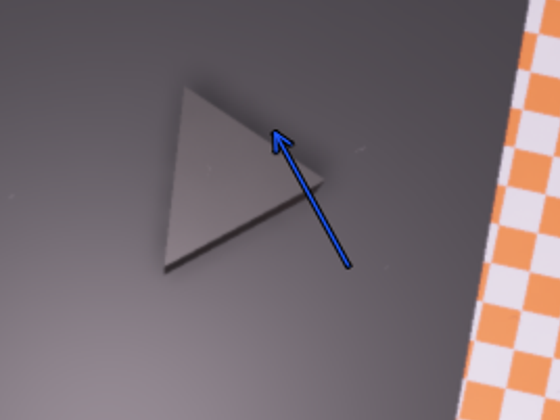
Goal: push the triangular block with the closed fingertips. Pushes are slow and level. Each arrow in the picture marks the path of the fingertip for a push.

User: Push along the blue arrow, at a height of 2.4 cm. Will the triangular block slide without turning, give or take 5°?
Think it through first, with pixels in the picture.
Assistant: The push goes from (348, 266) to (275, 133).
In the picture, it goes mostly up.
The center of mass is at (222, 184).
The push's line passes right of the center of mass.
Pushing up, right of the center of mass, turns it counterclockwise.
Answer: No.
